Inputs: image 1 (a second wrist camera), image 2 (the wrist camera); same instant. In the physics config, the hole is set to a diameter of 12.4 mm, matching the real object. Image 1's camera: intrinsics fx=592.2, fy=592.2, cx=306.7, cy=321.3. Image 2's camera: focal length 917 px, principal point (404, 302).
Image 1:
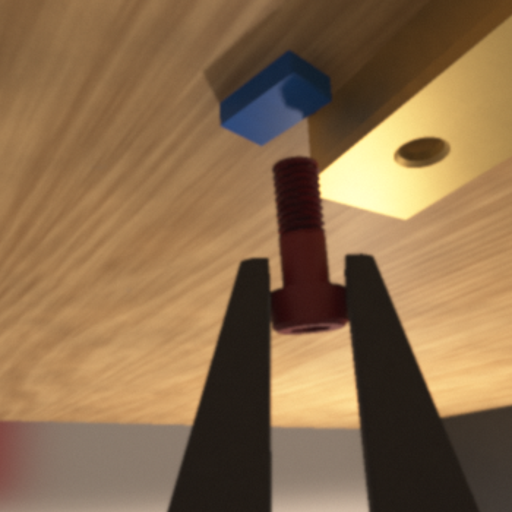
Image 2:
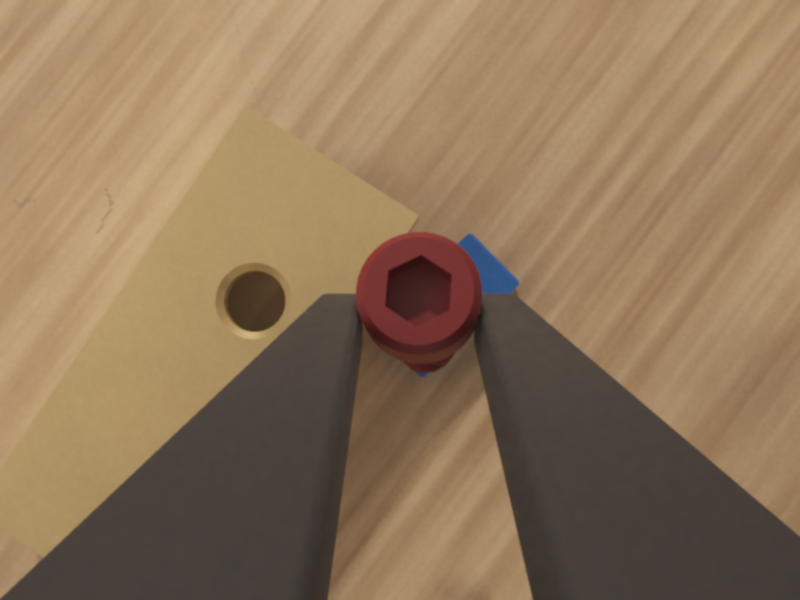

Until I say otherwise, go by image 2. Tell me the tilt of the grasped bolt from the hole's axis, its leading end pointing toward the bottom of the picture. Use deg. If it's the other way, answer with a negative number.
8
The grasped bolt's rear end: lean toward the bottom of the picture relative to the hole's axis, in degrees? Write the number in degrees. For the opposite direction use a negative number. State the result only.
-8
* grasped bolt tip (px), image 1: (295, 165)
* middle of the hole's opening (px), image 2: (253, 300)
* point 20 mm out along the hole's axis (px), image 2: (233, 290)
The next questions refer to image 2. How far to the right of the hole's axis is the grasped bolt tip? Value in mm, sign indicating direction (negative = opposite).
34
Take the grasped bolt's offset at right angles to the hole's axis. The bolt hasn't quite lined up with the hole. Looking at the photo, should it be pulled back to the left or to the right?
It should be pulled back to the left.
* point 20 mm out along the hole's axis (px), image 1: (430, 221)
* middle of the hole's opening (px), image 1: (421, 153)
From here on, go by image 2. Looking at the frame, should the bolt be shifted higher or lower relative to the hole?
Higher
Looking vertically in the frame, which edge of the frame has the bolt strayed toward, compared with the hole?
The bottom edge
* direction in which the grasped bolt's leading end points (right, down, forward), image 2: [0.05, 0.22, 0.97]
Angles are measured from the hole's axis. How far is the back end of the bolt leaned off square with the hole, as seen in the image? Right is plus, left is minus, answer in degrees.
-2°
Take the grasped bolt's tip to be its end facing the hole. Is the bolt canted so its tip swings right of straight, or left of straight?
Right
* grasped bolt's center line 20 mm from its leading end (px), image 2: (422, 320)
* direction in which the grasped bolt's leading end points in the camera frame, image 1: [-0.09, -0.99, 0.14]
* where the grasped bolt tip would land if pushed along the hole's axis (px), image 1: (293, 141)
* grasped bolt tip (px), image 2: (425, 342)
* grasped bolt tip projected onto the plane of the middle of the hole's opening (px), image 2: (425, 343)
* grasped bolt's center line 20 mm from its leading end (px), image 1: (302, 243)
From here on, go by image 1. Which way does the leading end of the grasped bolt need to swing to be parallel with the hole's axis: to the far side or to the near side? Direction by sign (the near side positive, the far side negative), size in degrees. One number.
-8
